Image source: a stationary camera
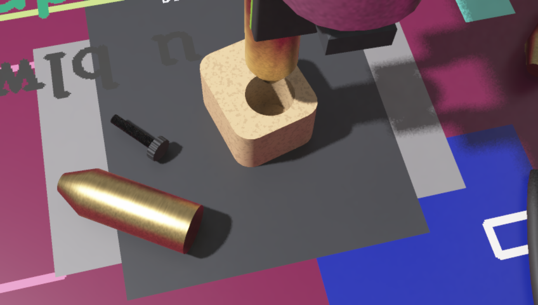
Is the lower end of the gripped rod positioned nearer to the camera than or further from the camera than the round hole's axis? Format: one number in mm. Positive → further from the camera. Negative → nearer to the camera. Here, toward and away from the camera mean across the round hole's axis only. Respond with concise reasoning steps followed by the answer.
Tip at (270,75), round hole at (270,94)
Gap along the axis ≈ 9.0 mm
Pushed straight in, it lands at (270,88)
Its miss has a component of 5.4 px further from the camera
Scale that way ≈ 2.33 px/mm
Offset = 5.4 / 2.33 = 2.3 mm
Answer: +2.3
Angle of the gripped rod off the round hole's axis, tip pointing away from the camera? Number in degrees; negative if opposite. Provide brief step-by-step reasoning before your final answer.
If it were straight, the gripped rod would be seen about 33° from end-on
It's seen about 33° from end-on
Its rear end leans 33 - 33 = 0°
Answer: 0
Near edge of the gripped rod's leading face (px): (270,83)
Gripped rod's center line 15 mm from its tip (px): (271,50)
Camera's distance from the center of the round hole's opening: 24.8 cm
